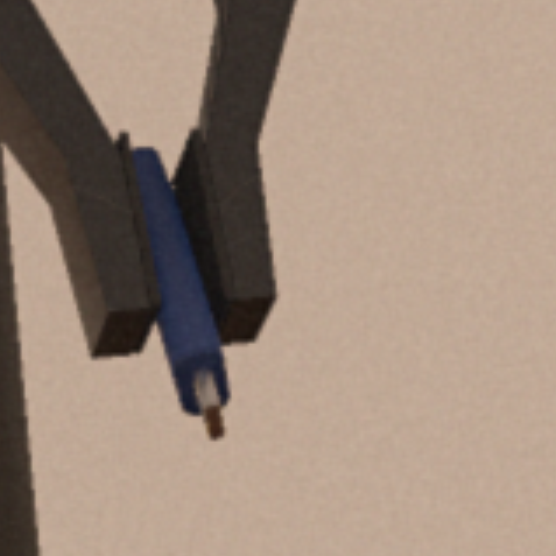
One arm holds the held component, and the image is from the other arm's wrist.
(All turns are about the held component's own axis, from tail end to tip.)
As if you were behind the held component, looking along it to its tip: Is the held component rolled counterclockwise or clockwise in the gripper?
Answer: Clockwise
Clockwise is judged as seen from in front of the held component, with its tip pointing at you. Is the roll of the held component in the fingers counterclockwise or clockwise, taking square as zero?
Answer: Counterclockwise
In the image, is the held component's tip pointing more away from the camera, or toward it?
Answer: Toward
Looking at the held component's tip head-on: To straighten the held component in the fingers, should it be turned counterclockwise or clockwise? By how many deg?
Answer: Clockwise, 13 degrees
